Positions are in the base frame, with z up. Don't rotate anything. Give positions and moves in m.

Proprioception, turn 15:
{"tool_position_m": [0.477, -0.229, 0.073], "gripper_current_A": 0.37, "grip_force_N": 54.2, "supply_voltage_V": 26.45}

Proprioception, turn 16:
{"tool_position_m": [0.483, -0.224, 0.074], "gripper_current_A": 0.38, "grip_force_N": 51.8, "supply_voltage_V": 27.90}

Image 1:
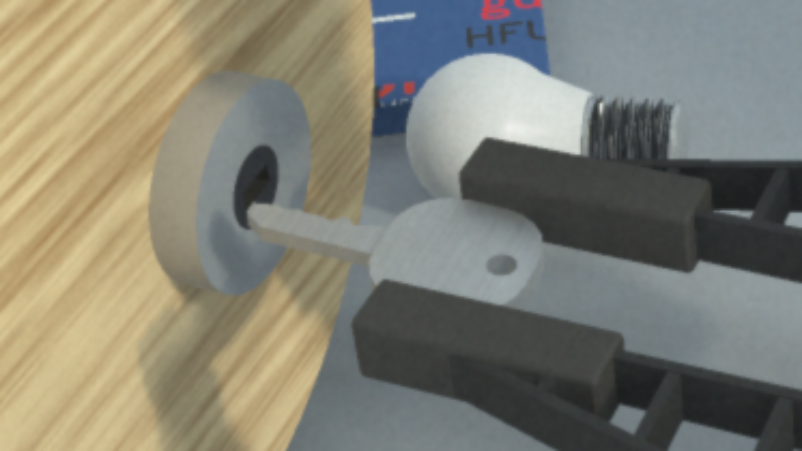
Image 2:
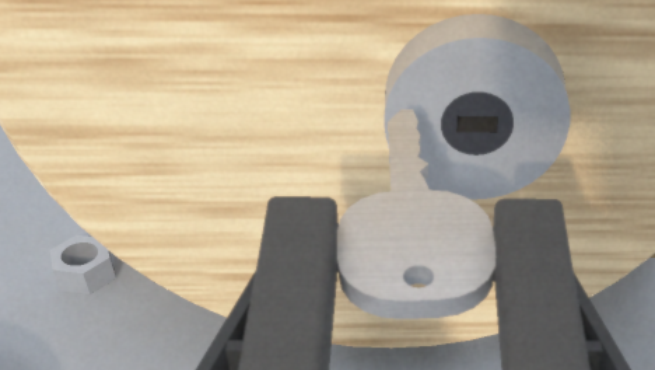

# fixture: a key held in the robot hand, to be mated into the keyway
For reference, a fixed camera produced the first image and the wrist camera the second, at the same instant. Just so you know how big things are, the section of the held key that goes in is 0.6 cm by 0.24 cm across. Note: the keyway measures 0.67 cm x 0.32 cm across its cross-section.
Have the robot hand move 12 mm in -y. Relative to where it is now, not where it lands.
[0.000, -0.012, 0.000]

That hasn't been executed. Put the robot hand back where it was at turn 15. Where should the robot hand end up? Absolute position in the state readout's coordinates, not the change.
[0.477, -0.229, 0.073]
